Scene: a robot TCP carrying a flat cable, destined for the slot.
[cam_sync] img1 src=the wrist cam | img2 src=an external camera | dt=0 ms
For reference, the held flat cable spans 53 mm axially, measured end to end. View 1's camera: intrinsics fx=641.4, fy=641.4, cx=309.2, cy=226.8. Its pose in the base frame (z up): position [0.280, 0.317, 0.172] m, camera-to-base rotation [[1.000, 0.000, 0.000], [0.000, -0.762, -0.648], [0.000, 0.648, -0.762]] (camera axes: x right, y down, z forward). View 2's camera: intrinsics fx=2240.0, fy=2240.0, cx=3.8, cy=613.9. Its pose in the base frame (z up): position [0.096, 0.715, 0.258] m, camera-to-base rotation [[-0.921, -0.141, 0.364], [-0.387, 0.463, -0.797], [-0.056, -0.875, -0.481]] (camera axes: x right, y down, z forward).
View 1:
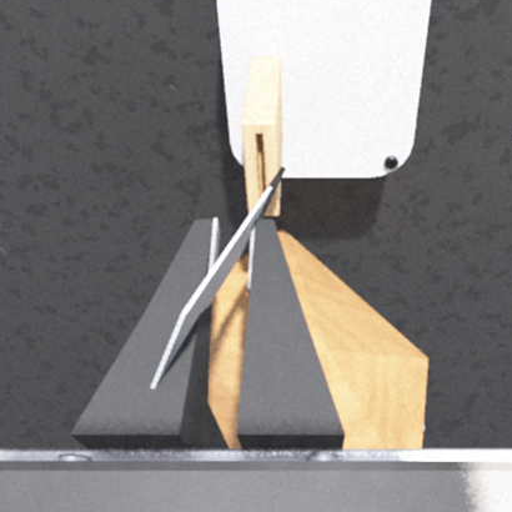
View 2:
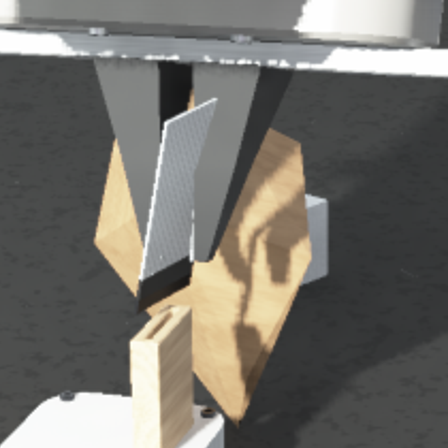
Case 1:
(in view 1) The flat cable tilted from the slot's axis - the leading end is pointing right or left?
right
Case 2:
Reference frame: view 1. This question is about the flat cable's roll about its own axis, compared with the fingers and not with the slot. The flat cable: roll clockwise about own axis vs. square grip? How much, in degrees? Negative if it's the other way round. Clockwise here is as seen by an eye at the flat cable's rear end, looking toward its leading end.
+24
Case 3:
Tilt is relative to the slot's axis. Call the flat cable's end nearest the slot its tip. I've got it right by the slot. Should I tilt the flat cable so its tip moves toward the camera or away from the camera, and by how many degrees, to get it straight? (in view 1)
Tip toward the camera, 10°
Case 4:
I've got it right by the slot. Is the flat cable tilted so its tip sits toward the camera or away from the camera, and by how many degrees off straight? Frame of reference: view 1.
Tip away from the camera, 10°
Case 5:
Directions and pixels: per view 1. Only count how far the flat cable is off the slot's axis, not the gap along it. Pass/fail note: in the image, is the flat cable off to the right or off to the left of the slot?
Off to the right
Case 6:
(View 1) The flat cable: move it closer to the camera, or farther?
Closer
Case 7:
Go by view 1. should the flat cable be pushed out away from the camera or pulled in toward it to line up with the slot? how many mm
pulled in toward the camera, 5 mm
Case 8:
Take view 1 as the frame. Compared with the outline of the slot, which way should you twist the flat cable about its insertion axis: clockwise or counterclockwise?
Twist it counterclockwise.
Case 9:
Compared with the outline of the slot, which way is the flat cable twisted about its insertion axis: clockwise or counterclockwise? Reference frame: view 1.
It's twisted clockwise.
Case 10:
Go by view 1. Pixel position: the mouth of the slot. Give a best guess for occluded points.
[261, 172]
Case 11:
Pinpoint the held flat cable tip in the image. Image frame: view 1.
[267, 202]
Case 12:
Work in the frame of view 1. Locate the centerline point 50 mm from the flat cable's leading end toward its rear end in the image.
[174, 344]
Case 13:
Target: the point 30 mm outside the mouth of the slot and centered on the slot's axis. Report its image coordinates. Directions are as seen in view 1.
[251, 266]
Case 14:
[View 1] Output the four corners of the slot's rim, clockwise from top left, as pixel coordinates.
[255, 134], [262, 134], [266, 207], [259, 207]
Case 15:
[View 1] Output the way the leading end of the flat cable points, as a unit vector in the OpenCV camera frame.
[0.24, -0.47, 0.85]
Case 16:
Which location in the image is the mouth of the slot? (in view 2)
[161, 323]
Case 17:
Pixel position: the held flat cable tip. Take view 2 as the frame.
[162, 298]
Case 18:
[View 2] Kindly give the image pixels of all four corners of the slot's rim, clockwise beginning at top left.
[171, 308], [178, 309], [150, 338], [144, 338]
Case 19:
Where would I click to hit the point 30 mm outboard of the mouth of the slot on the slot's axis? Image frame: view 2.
[158, 204]
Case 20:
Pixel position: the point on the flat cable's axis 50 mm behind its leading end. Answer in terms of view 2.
[192, 121]
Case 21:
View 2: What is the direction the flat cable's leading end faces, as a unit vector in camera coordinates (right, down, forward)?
[-0.09, 0.71, 0.70]
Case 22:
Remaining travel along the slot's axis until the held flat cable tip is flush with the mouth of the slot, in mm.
4 mm
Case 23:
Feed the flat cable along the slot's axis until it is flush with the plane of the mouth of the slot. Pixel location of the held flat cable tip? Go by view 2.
[162, 315]
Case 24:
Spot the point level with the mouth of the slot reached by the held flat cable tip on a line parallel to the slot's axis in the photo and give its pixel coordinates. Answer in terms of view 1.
[268, 190]
